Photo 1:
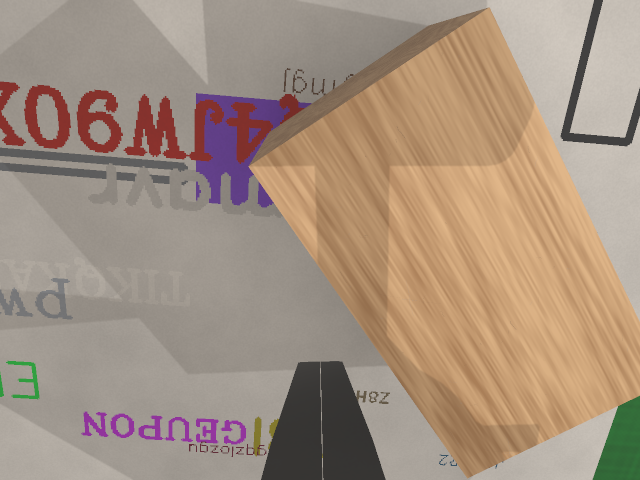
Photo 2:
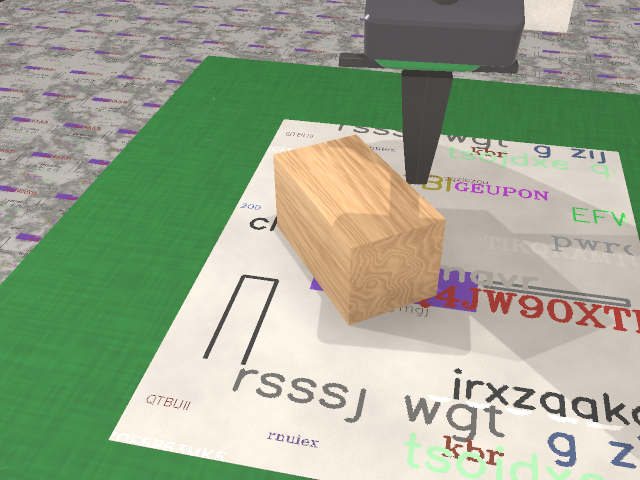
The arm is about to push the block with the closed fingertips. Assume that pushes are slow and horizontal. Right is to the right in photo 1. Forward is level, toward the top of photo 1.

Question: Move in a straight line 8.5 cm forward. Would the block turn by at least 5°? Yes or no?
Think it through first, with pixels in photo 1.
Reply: The push goes from [320, 366] to [320, 93].
In photo 1, it goes mostly up.
The center of mass is at [447, 243]. Projected to the push's height, it's at [455, 254].
The push's line passes left of the center of mass.
Pushing up, left of the center of mass, turns it clockwise.
Answer: Yes

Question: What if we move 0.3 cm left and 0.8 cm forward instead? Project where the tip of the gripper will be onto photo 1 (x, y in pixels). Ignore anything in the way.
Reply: [310, 344]

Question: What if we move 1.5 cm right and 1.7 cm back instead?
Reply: [366, 410]

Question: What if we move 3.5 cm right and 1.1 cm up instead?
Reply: [437, 386]

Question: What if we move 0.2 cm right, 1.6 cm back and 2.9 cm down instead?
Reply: [323, 358]
